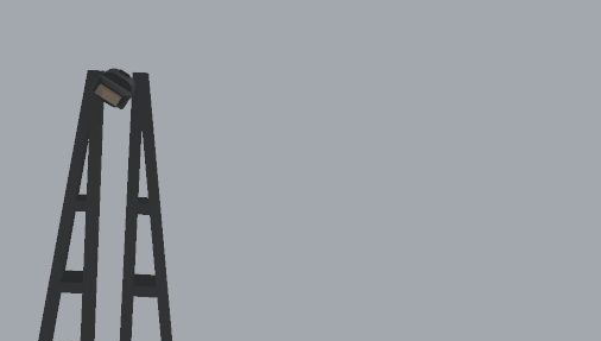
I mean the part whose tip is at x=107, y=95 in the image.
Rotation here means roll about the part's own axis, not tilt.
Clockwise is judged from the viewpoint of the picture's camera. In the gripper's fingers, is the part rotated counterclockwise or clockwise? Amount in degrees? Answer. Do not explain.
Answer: clockwise, 29°
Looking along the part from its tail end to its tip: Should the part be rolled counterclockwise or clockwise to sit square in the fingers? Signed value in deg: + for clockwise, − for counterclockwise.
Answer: +29
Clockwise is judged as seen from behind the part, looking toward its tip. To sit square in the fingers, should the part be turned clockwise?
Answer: yes
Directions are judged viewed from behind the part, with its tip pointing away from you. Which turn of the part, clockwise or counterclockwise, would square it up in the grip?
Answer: clockwise
